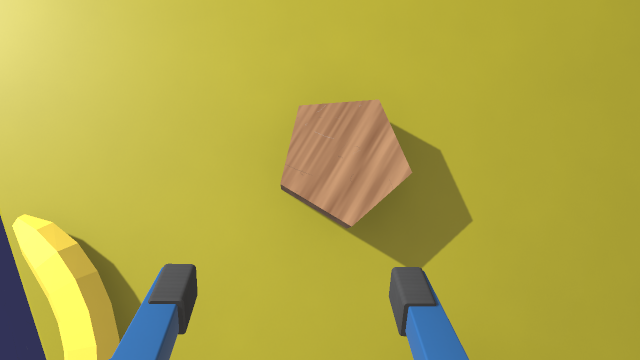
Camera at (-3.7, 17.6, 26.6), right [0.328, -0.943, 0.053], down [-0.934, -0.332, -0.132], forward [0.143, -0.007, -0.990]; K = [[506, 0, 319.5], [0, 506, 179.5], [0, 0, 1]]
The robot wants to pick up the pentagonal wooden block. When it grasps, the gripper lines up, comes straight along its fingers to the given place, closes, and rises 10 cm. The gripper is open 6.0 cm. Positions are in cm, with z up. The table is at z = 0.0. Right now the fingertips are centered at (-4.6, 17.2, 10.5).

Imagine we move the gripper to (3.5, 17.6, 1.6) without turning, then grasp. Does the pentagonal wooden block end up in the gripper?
Yes.

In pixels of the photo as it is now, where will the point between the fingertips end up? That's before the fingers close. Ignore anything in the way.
(339, 113)

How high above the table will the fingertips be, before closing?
1.6 cm

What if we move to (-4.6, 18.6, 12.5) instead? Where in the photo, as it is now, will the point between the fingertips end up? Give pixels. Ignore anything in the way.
(247, 269)

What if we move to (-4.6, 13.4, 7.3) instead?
(390, 309)

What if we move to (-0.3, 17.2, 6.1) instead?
(329, 171)

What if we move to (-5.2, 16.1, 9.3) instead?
(318, 305)
